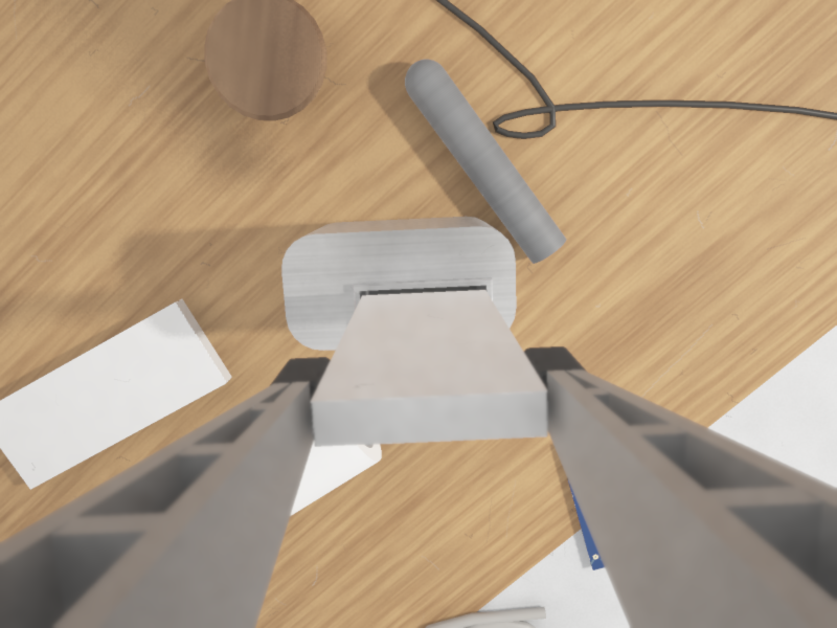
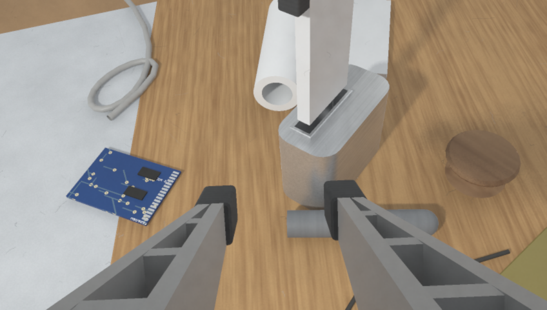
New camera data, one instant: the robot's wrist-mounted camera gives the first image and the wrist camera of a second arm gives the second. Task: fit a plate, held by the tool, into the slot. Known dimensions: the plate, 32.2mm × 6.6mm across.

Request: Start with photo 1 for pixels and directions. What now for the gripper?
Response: It's lined up and straight, so push it straight in.
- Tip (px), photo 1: (424, 305)
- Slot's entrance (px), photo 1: (423, 303)
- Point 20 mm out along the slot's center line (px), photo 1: (424, 319)
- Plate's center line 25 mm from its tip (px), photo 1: (425, 326)
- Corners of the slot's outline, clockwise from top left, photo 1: (359, 291), (486, 285), (487, 316), (361, 322)
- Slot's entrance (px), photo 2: (321, 108)
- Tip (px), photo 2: (322, 101)
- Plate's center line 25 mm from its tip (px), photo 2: (324, 59)
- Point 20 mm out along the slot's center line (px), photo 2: (322, 76)
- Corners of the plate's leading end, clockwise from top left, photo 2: (335, 79), (346, 84), (309, 125), (297, 119)
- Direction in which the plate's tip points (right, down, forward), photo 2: [0.06, 0.63, 0.77]
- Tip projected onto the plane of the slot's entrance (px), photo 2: (322, 108)
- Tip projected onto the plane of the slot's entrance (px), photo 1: (424, 301)
